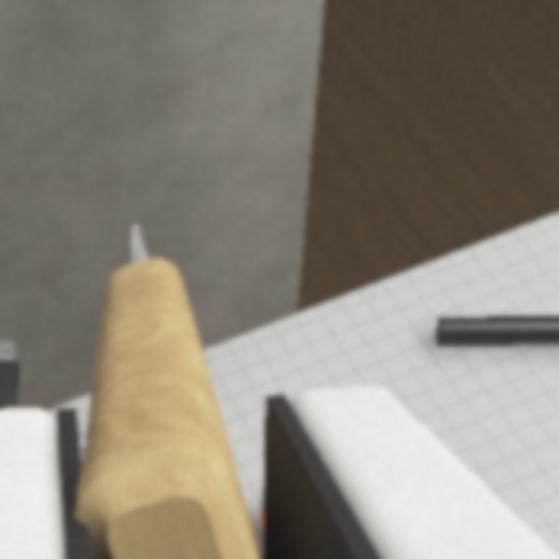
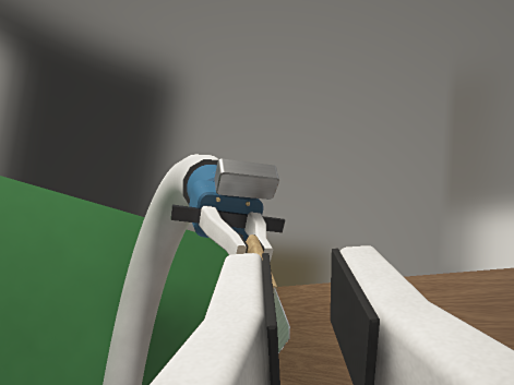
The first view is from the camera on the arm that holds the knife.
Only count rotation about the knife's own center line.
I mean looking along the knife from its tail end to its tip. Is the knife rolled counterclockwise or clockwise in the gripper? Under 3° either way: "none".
counterclockwise
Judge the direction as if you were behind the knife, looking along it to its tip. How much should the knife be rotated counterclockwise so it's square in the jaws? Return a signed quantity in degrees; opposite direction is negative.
-15
